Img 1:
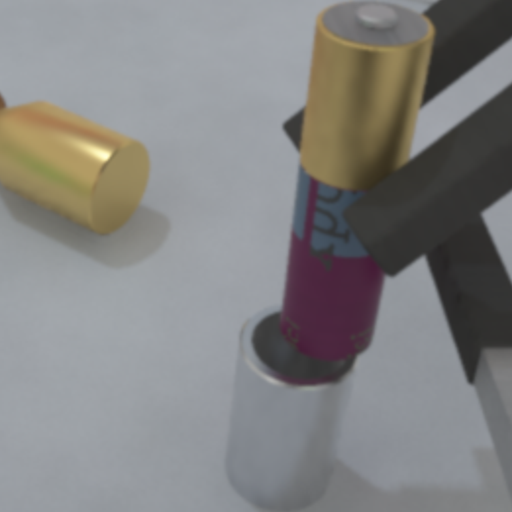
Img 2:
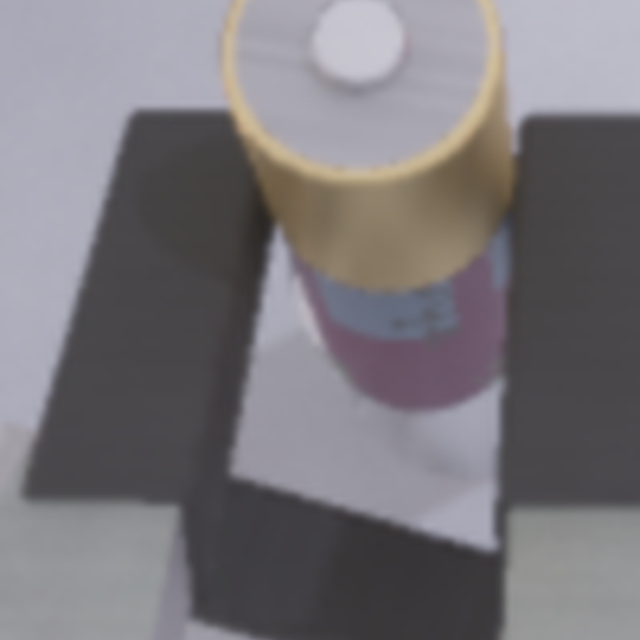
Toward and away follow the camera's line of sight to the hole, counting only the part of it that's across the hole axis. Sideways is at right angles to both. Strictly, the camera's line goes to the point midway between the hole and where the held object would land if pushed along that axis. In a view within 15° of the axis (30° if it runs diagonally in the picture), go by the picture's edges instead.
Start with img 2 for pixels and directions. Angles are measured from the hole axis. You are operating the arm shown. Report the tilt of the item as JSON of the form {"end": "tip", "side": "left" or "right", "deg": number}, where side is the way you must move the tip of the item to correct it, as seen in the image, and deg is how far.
{"end": "tip", "side": "right", "deg": 3}

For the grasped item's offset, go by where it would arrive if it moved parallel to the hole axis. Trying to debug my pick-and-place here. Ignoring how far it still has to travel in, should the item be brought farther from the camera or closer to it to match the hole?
Farther

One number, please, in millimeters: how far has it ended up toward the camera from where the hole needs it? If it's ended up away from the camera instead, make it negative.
+4 mm
